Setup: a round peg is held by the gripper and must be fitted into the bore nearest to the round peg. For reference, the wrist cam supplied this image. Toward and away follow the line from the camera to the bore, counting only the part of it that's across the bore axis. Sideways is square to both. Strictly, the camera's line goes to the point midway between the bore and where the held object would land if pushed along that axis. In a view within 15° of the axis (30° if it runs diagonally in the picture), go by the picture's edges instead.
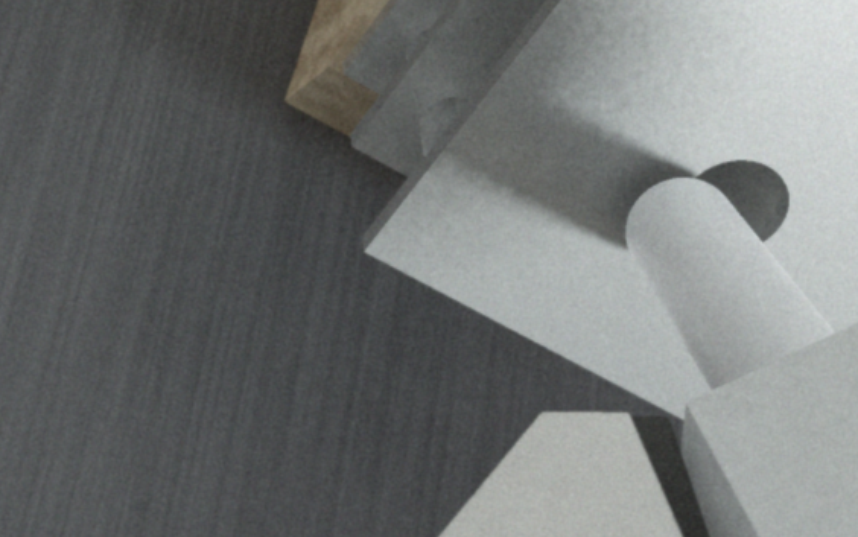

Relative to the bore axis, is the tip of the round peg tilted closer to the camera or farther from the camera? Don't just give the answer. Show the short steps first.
If it were straight, the round peg would be seen about 36° from end-on
It's seen about 24° from end-on
Its back end leans 36 - 24 = 12° closer to the camera, so its tip points farther from the camera
Answer: Farther
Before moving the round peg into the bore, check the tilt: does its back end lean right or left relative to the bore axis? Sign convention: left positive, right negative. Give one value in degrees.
-5
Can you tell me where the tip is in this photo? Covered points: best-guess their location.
[678, 227]
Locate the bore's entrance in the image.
[733, 207]
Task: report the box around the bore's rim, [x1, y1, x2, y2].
[677, 160, 789, 253]
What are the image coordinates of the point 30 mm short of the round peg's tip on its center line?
[817, 426]
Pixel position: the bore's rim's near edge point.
[715, 164]
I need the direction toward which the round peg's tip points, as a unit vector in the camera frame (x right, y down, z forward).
[0.02, -0.27, 0.96]
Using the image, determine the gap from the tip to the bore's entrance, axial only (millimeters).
2.0 mm
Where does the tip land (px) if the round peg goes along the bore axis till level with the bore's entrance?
[672, 211]
